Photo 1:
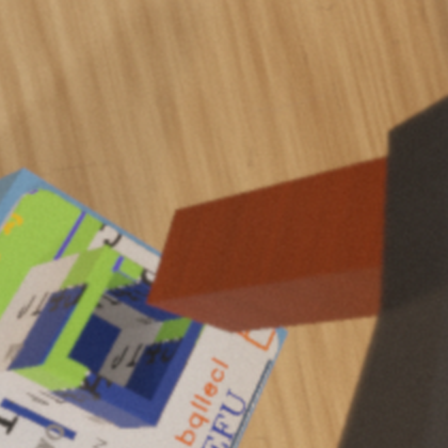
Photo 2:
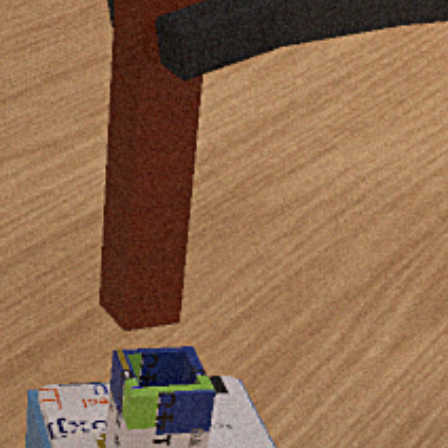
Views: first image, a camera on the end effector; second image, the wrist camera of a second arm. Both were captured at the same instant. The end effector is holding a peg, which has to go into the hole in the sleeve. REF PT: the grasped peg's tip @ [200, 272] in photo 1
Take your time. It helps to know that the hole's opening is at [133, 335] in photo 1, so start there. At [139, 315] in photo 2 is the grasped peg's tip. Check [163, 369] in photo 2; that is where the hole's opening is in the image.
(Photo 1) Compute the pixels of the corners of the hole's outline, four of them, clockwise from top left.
[115, 269], [193, 316], [151, 401], [66, 357]
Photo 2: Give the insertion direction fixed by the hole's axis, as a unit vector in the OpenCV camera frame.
[-0.07, 0.80, 0.60]
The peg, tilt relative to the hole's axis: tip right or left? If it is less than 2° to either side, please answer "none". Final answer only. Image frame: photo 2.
none
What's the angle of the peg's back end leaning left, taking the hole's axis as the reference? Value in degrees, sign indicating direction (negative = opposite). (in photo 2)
1
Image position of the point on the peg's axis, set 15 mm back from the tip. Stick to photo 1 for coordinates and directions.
[285, 257]
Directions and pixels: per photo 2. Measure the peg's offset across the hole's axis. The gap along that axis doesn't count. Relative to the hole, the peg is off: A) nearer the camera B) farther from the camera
A
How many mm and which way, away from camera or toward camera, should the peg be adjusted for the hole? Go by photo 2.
2.9 mm away from the camera.
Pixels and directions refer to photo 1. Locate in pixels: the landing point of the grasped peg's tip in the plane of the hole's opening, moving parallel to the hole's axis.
[147, 285]
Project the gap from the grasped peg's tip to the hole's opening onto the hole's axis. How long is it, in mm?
12.0 mm
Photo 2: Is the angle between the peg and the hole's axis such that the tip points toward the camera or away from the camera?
toward
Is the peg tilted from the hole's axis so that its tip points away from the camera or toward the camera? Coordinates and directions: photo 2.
toward
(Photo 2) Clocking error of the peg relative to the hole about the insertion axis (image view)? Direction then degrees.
CCW 11 deg
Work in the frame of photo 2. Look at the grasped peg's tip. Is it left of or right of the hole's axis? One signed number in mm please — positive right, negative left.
-5.3
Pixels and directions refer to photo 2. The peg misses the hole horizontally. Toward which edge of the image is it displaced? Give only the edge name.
left
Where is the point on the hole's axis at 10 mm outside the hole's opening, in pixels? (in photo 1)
[177, 328]
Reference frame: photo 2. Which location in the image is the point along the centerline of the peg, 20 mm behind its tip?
[146, 204]
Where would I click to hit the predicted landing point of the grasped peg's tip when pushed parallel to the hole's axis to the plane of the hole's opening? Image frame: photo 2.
[133, 374]
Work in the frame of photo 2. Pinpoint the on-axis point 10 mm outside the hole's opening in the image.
[169, 320]
